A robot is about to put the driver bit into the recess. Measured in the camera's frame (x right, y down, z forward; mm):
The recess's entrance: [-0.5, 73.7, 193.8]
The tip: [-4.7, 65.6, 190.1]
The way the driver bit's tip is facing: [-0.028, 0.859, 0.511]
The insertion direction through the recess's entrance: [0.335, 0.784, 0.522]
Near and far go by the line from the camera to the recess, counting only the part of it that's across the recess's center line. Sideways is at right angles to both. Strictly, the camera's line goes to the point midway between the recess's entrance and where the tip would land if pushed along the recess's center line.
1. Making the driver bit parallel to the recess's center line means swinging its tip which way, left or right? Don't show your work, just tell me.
right

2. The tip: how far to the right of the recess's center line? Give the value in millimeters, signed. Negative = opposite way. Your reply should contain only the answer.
-0.3

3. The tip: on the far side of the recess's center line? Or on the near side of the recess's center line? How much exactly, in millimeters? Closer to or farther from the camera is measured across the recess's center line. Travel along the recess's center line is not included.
1.7 mm to the far side
